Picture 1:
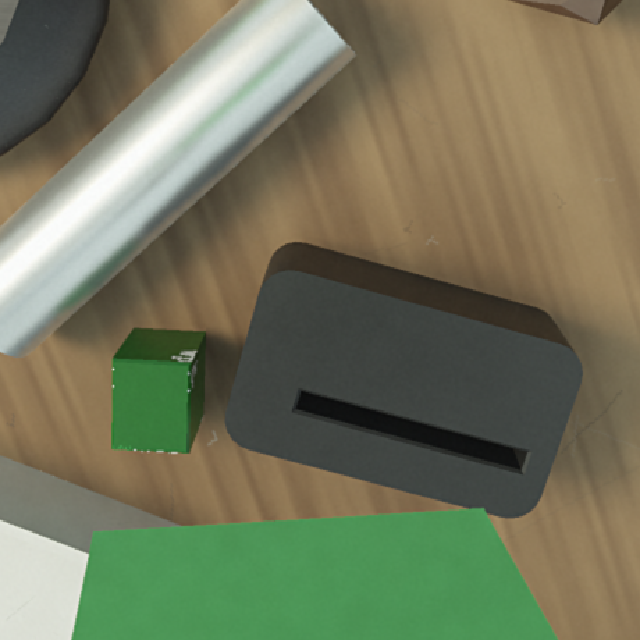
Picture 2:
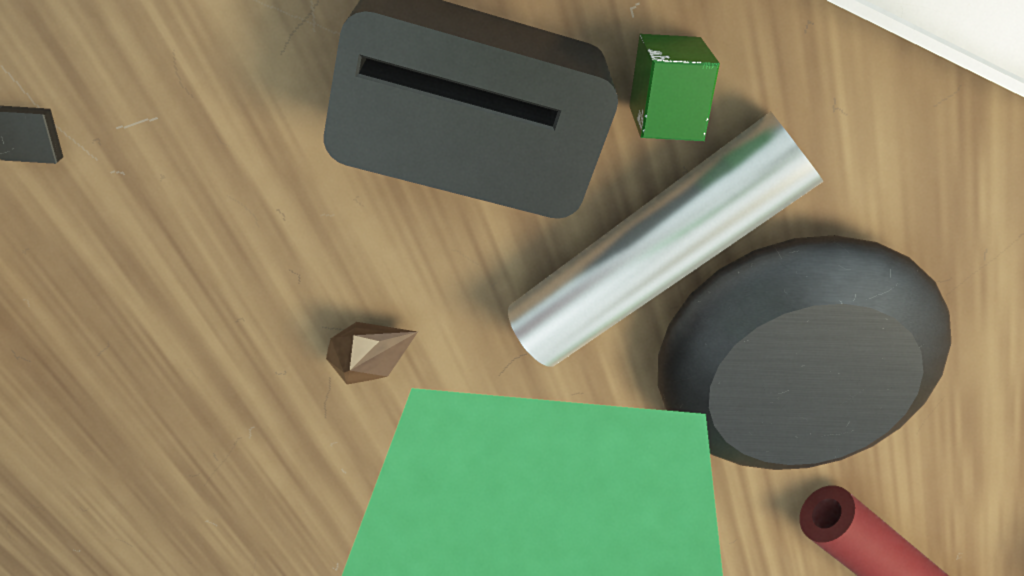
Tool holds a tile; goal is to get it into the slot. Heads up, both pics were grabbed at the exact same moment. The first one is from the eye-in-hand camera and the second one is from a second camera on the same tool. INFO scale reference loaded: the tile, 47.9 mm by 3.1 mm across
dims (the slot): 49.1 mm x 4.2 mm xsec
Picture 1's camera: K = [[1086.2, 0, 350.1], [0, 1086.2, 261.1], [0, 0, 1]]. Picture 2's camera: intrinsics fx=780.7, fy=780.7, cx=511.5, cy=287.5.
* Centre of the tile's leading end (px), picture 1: (292, 530)
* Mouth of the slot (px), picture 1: (412, 431)
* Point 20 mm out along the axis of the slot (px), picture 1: (418, 471)
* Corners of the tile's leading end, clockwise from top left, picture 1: (93, 530), (483, 507), (482, 529), (94, 554)
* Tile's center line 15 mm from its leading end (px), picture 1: (304, 593)
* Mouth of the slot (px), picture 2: (459, 93)
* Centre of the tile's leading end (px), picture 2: (555, 407)
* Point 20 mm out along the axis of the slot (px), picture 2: (454, 124)
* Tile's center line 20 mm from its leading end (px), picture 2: (543, 500)
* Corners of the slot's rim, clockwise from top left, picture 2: (361, 57), (558, 112), (552, 127), (358, 74)
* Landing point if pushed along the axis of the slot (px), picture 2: (539, 176)
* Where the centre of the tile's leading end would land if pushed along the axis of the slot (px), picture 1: (315, 329)

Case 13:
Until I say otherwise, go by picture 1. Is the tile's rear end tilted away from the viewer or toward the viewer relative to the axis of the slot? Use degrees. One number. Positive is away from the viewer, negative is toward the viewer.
1

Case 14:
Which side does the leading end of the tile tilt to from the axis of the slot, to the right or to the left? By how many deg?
8° left

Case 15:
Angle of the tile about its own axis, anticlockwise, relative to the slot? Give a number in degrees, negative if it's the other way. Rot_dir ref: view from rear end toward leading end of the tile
16

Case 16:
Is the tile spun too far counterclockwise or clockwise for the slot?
Counterclockwise

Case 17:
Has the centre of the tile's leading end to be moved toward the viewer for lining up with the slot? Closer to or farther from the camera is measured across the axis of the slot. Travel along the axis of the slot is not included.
No

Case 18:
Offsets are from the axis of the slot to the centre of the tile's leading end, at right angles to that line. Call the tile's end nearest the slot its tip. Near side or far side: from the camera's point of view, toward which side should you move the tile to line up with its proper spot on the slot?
Far side

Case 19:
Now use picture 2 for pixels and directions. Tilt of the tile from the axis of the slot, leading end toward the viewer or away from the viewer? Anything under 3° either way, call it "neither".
neither

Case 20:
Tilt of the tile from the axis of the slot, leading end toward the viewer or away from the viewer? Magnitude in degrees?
0°

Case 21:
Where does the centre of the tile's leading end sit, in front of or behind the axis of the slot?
Behind

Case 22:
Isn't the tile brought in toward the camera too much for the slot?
No
